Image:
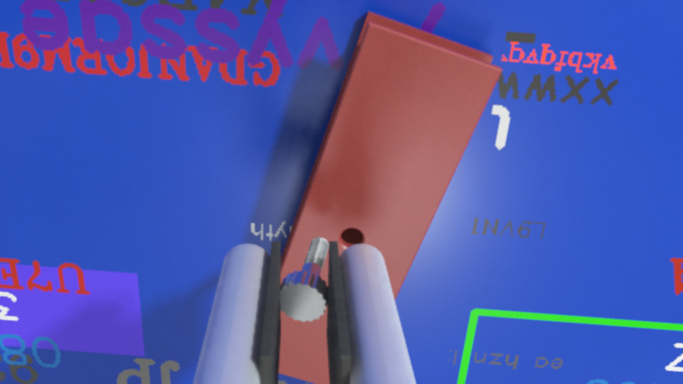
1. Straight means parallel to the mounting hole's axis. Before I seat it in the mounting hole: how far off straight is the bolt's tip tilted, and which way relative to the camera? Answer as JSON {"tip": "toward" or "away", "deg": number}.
{"tip": "toward", "deg": 6}
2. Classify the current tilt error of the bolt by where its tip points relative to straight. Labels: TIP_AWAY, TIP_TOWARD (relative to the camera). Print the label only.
TIP_TOWARD
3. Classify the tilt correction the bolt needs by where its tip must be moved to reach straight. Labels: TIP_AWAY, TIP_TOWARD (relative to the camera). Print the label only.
TIP_AWAY
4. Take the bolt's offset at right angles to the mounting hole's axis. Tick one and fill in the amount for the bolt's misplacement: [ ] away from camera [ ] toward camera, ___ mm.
Toward camera, 3.5 mm
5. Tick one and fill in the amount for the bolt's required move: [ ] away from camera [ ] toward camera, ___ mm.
Away from camera, 3.5 mm
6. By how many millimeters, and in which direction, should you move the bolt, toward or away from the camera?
3.5 mm away from the camera
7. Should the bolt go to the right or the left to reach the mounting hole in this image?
The right
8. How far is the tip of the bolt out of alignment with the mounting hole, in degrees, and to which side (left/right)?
7 degrees, right
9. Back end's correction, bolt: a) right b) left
a
